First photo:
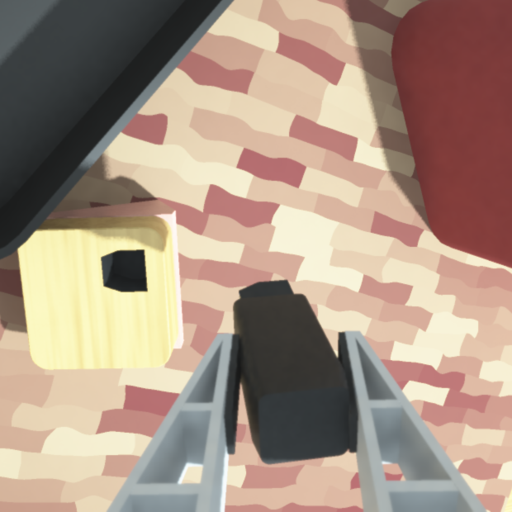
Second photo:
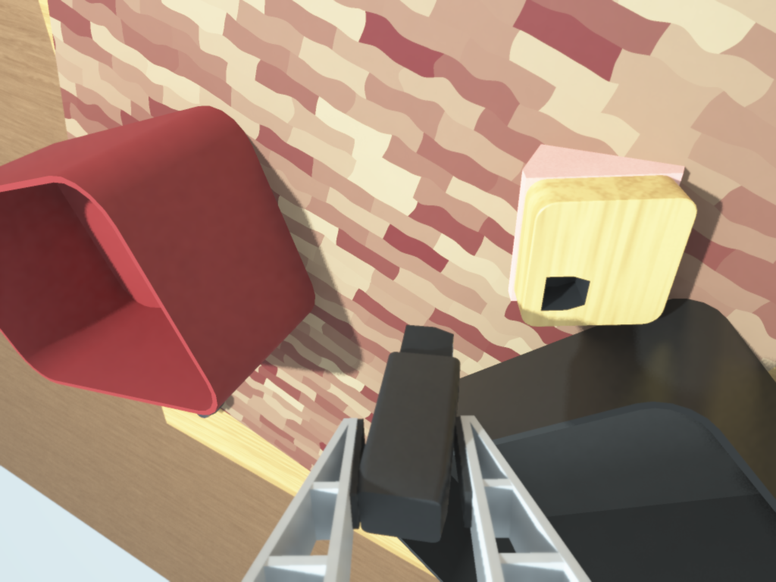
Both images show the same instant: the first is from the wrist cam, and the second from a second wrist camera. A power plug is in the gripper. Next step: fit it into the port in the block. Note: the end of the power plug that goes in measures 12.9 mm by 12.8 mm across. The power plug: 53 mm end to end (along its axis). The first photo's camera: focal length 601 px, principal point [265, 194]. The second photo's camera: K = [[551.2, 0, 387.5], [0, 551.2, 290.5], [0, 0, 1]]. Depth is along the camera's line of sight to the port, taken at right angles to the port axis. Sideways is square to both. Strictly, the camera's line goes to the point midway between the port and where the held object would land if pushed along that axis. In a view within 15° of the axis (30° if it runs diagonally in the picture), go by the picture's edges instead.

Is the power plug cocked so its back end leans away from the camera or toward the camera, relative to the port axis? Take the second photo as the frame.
toward

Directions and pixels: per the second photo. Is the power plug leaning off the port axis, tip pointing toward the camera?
no

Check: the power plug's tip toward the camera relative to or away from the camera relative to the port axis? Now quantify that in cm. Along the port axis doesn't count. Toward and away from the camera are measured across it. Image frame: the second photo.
1.30 cm toward

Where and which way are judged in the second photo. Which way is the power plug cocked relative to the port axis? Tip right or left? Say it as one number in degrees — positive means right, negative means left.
8

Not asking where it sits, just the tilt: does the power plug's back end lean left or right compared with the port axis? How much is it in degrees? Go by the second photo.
8° left
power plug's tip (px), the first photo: [263, 303]
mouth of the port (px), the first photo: [124, 271]
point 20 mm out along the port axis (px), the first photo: [105, 294]
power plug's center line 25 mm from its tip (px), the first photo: [279, 349]
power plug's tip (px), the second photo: [429, 344]
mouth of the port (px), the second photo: [565, 293]
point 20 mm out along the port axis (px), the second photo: [583, 337]
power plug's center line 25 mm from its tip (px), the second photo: [418, 411]
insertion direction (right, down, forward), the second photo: [0.01, -0.61, 0.79]
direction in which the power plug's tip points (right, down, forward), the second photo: [0.18, -0.57, 0.80]
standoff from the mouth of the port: 2.34 cm
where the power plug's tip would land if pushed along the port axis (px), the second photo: [426, 292]
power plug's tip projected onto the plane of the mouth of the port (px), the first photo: [265, 274]

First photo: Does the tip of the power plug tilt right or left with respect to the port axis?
left
